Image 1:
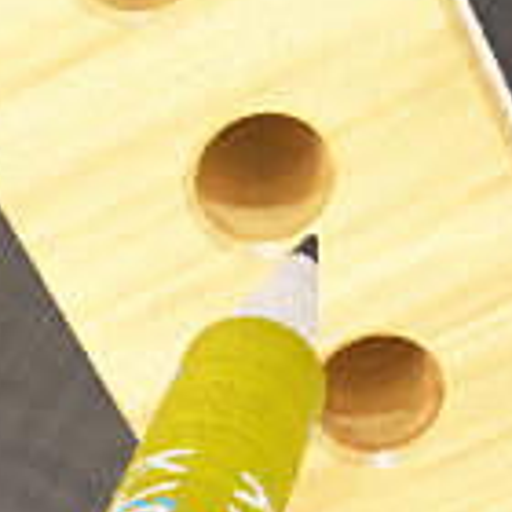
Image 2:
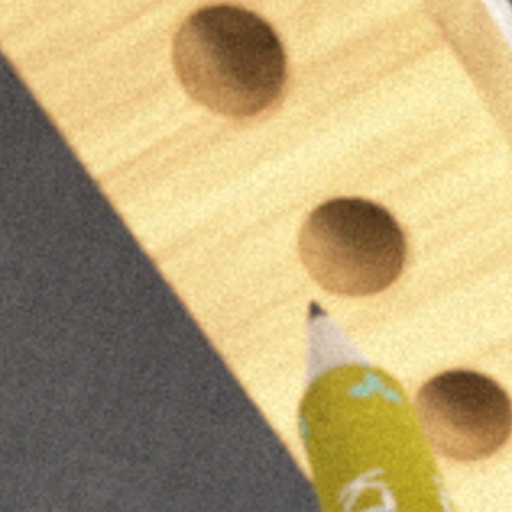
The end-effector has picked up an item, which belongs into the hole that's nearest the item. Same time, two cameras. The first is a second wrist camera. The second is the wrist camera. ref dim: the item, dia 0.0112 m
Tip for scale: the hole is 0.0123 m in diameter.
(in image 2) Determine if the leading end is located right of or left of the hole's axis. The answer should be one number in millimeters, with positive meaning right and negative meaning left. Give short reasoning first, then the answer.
Leading end at [313, 304], hole at [350, 251]
Gap along the axis ≈ 13.0 mm
Pushed straight in, it lands at [327, 257]
Its miss has a component of 21.1 px left
Scale that way ≈ 9.07 px/mm
Offset = 21.1 / 9.07 = 2.3 mm
So: -2.3
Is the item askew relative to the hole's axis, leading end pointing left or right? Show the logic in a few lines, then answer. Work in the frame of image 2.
Leading end at [313, 304]
30 mm back along its center line: [359, 430]
If it were straight, that would be at [274, 433]
The difference has a component of 81.4 px right
At about 10.71 px/mm, that's 81.4 / 10.71 = 7.6 mm
Its rear end leans asin(7.6 / 30) = 15° that way, so its leading end points left
So: Left
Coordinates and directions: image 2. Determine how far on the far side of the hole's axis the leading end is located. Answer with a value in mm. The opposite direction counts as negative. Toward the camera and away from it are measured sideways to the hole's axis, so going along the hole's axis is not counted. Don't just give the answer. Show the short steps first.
Image 2: leading end at [313, 304], hole at [350, 251]
Image 1: leading end at [312, 239], hole at [266, 183]
Let g be the gap along the axis, d the offset away from image 2's camera, and s the offset to the right in image 2
s ≈ -2.3 mm
In image 2 it looks 6.5 mm out along the axis: 0.4 g + 0.92 d + 0.01 s = 6.5
In image 1 it looks 5.3 mm out along the axis: 0.41 g - 0.77 d - 0.5 s = 5.3
Solving: g = 12.9 mm, d = 1.5 mm
So: 1.5
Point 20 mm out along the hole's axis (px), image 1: [286, 284]
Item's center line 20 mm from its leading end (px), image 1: [268, 344]
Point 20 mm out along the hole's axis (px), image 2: [330, 325]
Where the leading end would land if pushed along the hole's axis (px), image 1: [297, 176]
